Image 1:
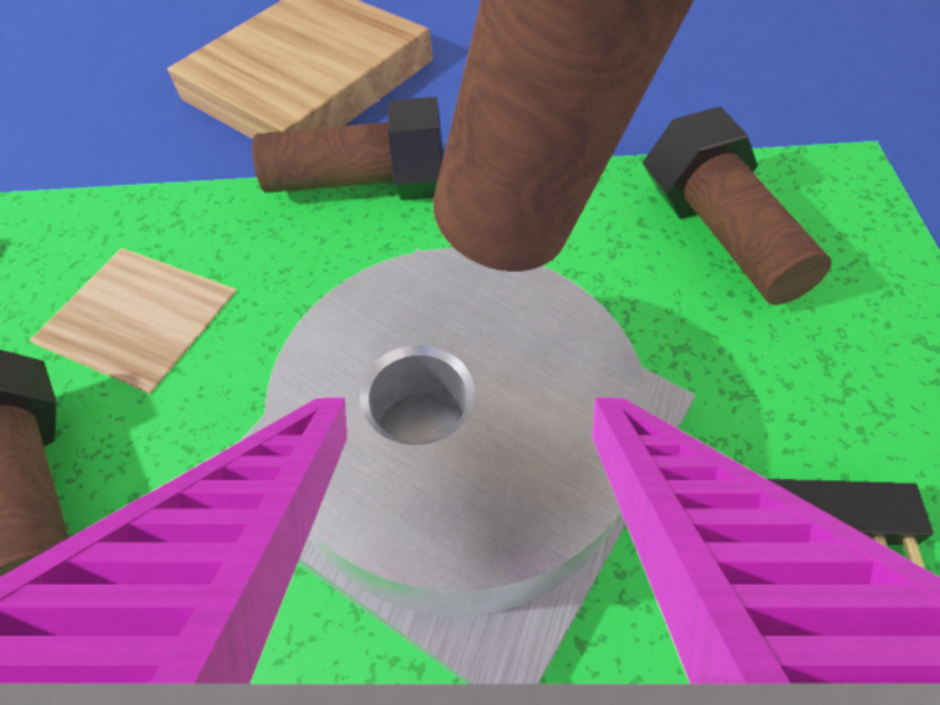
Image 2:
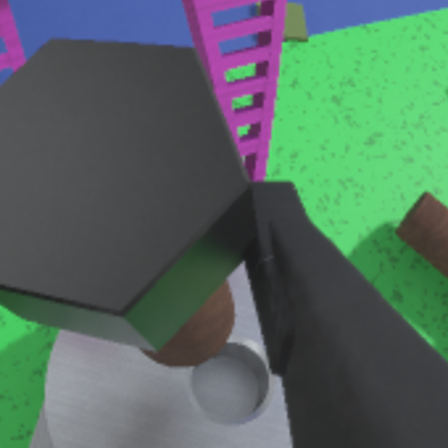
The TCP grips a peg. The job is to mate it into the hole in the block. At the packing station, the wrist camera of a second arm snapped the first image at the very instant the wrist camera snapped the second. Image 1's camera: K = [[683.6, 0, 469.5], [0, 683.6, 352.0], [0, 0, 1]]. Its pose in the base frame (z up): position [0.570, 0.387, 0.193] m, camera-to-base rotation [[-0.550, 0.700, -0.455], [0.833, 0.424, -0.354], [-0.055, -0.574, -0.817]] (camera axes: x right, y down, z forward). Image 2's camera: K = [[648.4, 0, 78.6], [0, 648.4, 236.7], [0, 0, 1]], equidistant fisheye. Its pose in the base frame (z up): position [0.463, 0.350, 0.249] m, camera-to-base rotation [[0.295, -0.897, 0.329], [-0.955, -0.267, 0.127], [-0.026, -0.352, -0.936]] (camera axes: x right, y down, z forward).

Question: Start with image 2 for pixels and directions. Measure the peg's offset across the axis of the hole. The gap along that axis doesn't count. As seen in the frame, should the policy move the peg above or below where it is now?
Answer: Below

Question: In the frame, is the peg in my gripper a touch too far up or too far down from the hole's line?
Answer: up

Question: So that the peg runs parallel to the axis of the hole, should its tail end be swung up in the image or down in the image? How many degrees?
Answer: 0°

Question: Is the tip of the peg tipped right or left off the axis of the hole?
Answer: right

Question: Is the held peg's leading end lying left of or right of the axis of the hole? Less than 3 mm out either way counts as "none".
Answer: left

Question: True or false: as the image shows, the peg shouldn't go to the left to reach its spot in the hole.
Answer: True

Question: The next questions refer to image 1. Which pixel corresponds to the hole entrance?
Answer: (417,392)

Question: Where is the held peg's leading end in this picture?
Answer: (502,214)

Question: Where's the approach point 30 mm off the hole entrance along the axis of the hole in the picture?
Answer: (410,329)

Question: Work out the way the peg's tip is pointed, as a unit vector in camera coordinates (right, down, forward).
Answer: [-0.20, 0.48, 0.85]

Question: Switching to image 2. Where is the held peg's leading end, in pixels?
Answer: (181,314)

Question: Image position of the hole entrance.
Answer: (231,380)

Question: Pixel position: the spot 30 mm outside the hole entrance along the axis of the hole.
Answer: (243,362)

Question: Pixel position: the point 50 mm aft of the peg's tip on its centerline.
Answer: (127,229)

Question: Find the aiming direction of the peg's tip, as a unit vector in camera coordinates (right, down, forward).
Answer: [0.30, 0.36, 0.88]

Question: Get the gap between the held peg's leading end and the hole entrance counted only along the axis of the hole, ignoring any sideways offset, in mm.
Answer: 75.8 mm

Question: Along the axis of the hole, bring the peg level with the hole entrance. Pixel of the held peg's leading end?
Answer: (171,374)

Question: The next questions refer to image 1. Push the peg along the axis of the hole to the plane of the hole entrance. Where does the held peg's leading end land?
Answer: (485,420)

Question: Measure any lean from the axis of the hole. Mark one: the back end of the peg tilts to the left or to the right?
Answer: right

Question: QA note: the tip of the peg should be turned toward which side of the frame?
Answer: Right
